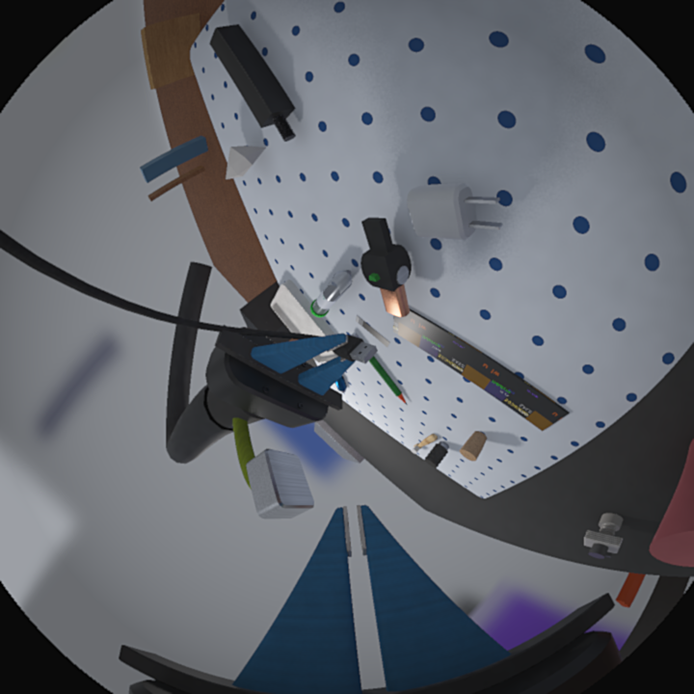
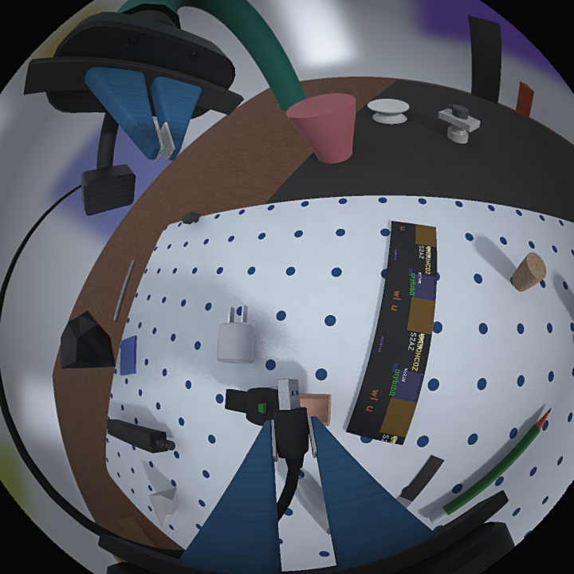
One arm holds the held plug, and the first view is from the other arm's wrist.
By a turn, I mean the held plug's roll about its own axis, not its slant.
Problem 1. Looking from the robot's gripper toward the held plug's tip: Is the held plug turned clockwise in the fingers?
No
